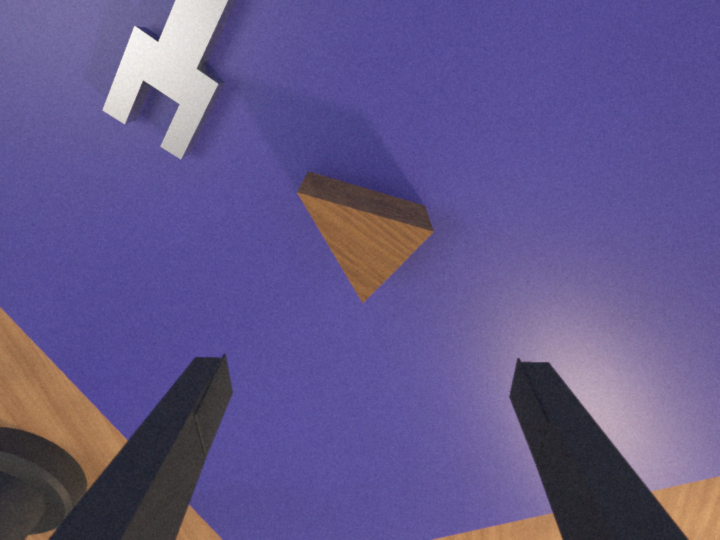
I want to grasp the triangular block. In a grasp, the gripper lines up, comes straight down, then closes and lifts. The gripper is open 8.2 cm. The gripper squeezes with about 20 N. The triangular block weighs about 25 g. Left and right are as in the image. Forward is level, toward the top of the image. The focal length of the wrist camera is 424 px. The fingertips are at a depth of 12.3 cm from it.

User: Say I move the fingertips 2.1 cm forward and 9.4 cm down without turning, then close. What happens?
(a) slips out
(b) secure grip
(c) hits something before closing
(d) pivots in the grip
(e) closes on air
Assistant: b
